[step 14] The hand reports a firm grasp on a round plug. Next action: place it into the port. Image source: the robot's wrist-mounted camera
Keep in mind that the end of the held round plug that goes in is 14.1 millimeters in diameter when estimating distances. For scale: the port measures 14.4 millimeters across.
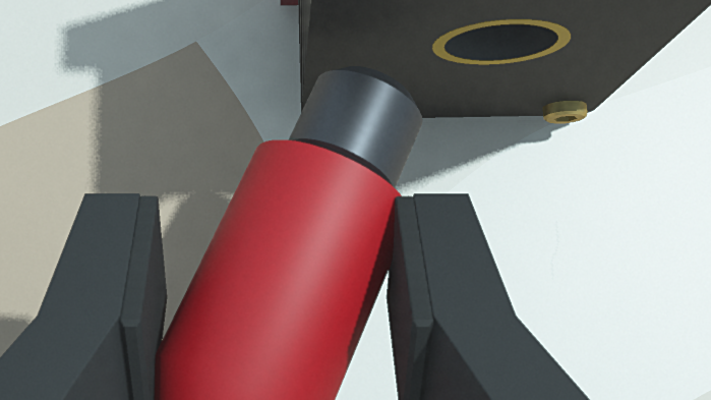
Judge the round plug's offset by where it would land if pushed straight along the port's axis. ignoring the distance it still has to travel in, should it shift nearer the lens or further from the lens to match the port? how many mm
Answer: further from the lens, 4.6 mm

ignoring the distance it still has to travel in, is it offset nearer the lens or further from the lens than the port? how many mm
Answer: nearer the lens, 4.6 mm

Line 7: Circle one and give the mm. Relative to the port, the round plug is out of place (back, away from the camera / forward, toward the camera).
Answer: Forward, toward the camera, 4.6 mm

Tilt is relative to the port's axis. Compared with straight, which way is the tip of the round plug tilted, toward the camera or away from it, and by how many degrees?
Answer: Away from the camera, 14°

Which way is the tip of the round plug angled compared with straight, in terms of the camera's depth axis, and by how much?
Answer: Away from the camera, 14°

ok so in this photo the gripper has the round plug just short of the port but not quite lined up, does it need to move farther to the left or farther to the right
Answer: farther to the right

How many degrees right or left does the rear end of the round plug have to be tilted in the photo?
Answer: 23° right.

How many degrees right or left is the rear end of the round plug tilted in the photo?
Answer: 23° left.

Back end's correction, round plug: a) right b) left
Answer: a
